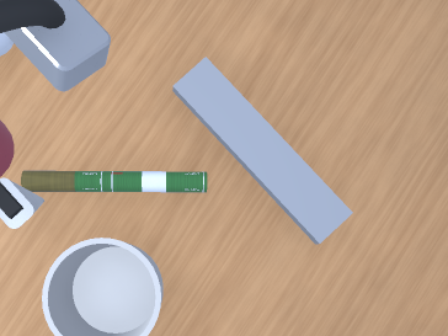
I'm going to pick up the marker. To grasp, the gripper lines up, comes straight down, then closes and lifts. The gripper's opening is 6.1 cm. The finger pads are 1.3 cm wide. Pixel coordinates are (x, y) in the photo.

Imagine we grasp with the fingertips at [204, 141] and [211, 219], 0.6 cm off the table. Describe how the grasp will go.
It's held firmly, and lifts cleanly.
